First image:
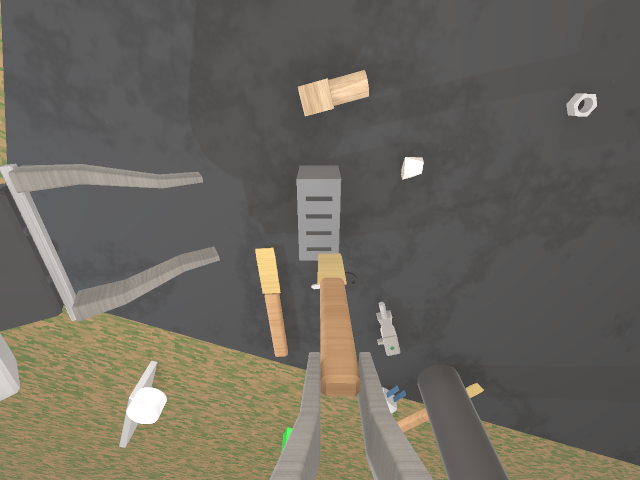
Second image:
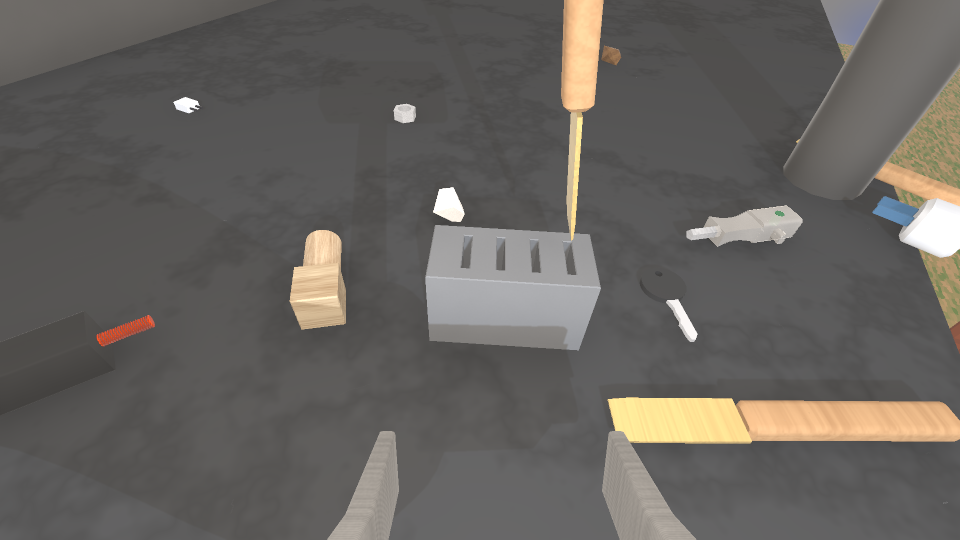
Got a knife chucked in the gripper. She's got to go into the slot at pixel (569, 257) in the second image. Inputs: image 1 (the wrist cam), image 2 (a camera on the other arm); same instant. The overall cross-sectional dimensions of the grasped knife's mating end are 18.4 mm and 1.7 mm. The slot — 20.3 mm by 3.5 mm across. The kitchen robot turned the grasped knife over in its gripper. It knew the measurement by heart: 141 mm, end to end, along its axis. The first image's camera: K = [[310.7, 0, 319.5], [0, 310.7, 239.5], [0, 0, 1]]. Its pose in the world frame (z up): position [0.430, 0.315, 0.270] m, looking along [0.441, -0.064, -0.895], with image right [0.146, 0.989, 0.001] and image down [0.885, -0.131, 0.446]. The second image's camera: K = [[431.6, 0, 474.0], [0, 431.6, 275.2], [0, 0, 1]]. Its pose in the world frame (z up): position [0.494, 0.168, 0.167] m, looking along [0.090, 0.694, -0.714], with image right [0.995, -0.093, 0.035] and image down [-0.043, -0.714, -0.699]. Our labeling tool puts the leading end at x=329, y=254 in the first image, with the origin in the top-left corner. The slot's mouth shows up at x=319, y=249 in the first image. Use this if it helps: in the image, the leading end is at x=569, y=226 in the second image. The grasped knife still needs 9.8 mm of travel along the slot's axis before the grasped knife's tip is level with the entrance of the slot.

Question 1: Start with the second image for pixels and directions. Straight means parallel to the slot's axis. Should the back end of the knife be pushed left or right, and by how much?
Right, 8°
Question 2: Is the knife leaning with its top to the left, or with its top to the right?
Top to the left
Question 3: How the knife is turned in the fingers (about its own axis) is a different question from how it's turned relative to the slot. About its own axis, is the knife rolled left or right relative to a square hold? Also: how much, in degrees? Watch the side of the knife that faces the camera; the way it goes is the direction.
0 degrees
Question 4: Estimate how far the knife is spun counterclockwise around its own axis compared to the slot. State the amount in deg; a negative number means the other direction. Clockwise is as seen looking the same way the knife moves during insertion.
0
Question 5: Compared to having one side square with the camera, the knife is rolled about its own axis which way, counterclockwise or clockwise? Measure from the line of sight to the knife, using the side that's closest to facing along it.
counterclockwise
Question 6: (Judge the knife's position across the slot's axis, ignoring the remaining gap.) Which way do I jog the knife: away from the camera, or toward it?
toward
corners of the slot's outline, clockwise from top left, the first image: x=306, y=247, x=331, y=247, x=331, y=251, x=306, y=251
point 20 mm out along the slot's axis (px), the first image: x=319, y=261
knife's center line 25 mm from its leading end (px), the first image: x=330, y=266
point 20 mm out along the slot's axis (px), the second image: x=579, y=219
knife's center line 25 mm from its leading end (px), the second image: x=572, y=175
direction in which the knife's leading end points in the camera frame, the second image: [0.11, 0.70, 0.71]
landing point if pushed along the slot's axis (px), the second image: x=565, y=244
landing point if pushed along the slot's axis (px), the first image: x=329, y=248
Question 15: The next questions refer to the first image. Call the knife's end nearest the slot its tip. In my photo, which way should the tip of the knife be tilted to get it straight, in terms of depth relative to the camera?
Toward the camera
